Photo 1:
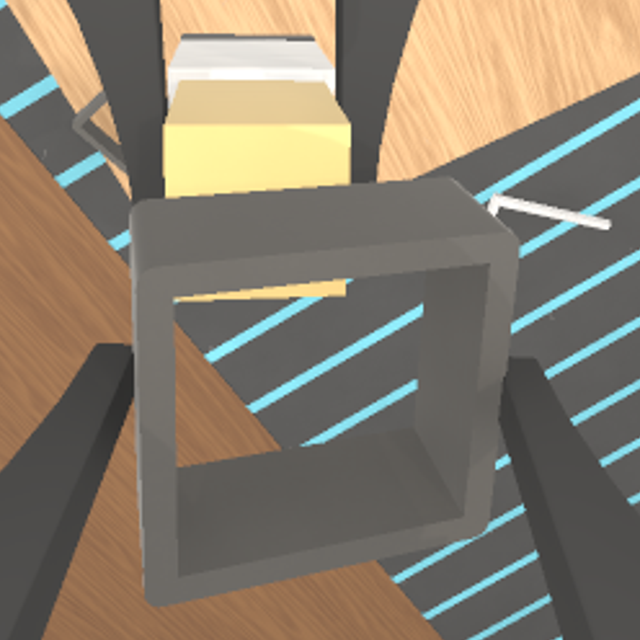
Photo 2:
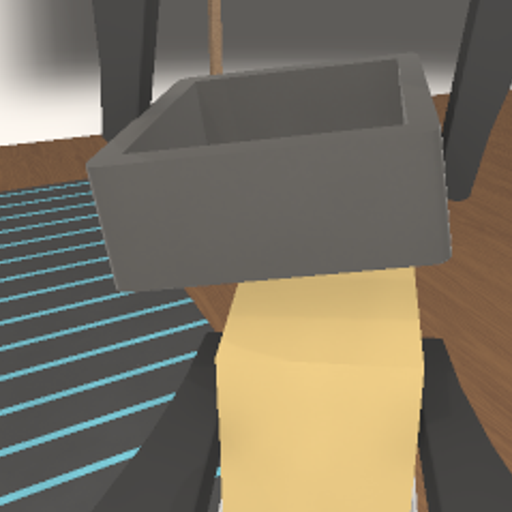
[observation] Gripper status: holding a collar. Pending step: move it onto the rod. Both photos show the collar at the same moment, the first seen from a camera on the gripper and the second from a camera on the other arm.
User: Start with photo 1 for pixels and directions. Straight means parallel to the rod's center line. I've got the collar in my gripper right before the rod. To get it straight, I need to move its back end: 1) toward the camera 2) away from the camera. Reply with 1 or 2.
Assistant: 1
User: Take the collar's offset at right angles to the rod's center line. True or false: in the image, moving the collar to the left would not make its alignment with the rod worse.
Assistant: True
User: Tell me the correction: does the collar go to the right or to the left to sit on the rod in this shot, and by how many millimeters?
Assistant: To the left, 3.2 millimeters
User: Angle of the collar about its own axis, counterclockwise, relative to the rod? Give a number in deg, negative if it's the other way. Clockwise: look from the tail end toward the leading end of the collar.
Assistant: 0
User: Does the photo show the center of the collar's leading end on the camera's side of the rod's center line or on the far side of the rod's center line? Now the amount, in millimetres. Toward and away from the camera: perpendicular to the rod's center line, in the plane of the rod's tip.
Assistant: 15.7 mm to the far side
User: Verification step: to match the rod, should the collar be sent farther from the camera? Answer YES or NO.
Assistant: NO
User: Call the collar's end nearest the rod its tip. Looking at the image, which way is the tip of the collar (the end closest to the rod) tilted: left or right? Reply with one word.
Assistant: left
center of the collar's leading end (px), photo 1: (298, 335)
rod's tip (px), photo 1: (258, 213)
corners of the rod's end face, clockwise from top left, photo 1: (163, 125), (351, 124), (345, 295), (166, 301)
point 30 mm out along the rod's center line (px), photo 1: (267, 323)
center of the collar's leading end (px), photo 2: (298, 204)
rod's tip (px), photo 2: (326, 296)
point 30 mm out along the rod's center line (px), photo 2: (332, 83)
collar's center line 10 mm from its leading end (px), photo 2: (288, 143)
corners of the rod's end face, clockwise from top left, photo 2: (251, 241), (412, 249), (424, 368), (215, 357)
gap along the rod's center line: 4.9 mm
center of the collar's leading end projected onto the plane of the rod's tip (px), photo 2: (298, 232)
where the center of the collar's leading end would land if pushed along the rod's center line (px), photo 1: (296, 317)
